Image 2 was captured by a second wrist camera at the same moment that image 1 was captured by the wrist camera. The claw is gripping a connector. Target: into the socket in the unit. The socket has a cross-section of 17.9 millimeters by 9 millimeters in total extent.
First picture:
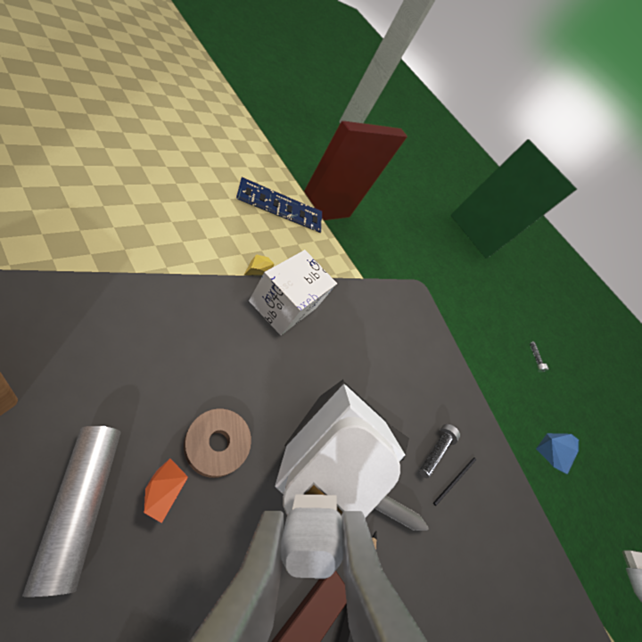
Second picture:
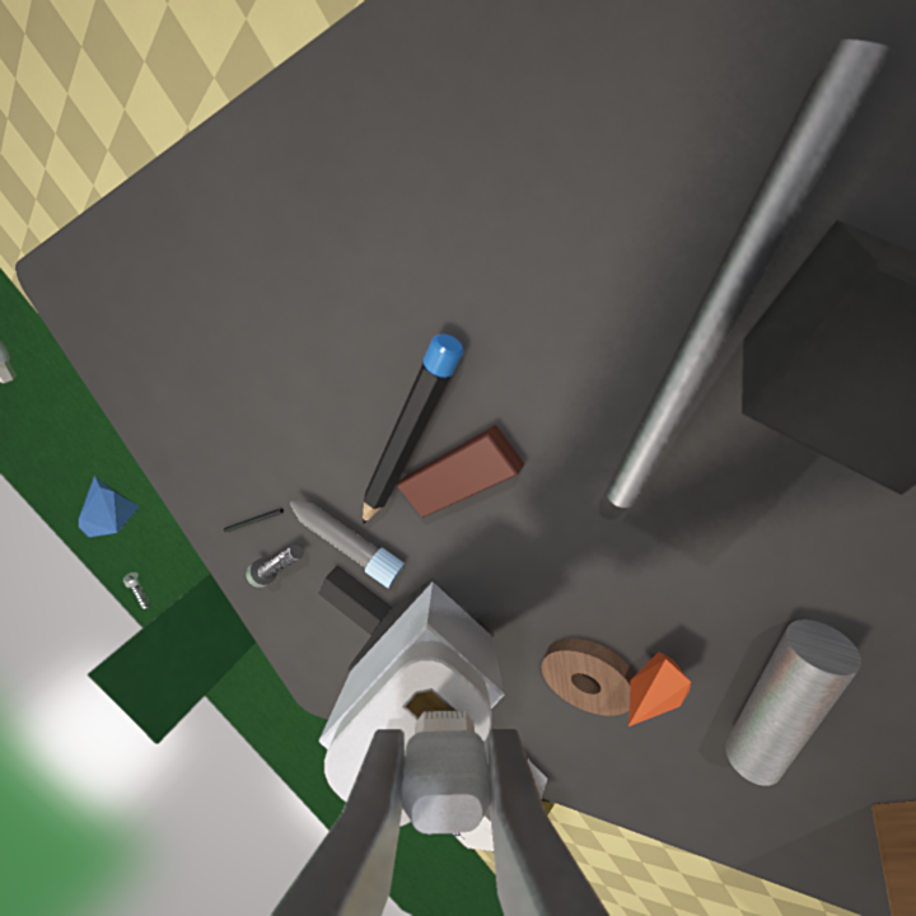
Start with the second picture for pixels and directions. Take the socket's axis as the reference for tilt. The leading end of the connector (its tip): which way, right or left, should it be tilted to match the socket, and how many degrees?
Right, 2°
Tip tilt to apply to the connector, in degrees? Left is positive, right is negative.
-2°
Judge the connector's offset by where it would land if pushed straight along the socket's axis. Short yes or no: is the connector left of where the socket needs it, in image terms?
No
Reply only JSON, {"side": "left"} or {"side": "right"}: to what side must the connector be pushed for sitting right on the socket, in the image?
{"side": "left"}
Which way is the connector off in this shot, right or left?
It's off to the right.
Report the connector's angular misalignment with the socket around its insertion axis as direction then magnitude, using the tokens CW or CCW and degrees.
CCW 43
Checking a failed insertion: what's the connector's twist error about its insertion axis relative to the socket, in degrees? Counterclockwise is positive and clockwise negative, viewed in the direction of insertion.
43°
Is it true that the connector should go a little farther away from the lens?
No
